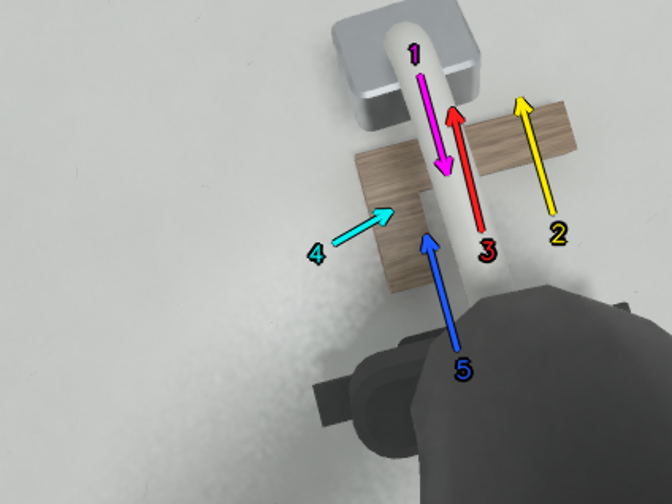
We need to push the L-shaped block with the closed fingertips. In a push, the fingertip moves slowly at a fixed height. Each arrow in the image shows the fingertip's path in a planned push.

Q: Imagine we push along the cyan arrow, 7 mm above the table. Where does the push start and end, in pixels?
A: From (334, 243) to (390, 211)

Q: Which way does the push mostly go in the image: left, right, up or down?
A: right

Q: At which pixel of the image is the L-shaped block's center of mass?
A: (445, 180)

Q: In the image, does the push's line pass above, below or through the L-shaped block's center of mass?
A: Through it

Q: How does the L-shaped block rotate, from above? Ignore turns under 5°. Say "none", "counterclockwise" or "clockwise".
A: none
